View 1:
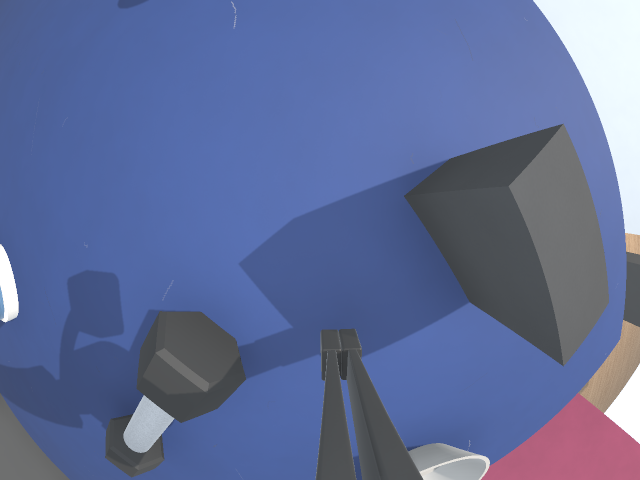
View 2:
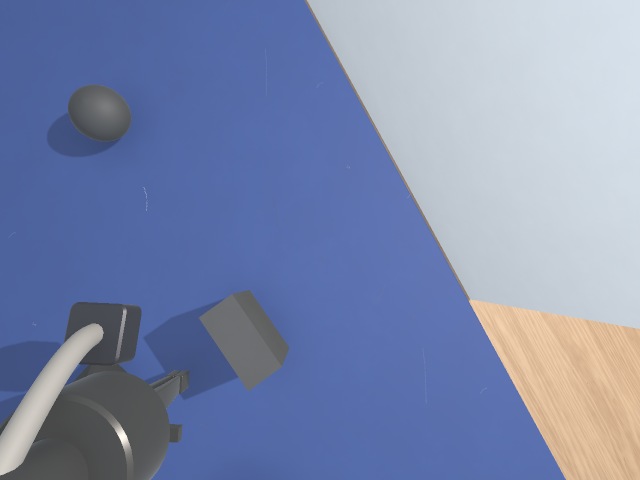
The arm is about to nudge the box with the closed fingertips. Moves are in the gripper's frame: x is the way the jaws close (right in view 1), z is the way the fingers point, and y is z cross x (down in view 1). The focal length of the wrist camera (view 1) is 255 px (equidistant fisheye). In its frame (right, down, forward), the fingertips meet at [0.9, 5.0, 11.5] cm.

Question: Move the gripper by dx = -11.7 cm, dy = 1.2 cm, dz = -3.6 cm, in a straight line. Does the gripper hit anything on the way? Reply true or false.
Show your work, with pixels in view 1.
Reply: Path of the gripper's tip: [338, 343] to [100, 375]
Height above the table: 1.5 cm to 5.1 cm
After 4.2 cm, a finger hits the dumbbell at [236, 375].
Answer: true
